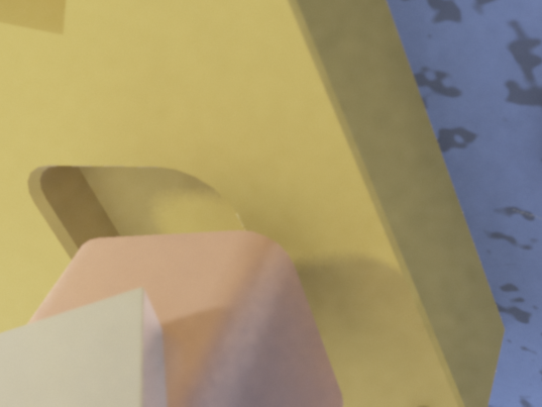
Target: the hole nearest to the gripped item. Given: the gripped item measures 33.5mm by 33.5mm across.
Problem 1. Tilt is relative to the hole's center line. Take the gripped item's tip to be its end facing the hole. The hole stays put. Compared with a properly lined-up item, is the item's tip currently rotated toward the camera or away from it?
The tip is rotated 13° away from the camera.
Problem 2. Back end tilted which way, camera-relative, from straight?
Toward the camera.
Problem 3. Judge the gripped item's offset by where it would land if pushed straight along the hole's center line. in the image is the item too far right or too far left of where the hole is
too far right
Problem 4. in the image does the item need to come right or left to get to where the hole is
left
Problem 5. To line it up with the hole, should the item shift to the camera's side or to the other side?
the other side
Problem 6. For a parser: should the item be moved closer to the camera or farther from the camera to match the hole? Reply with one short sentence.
It should be moved farther from the camera.
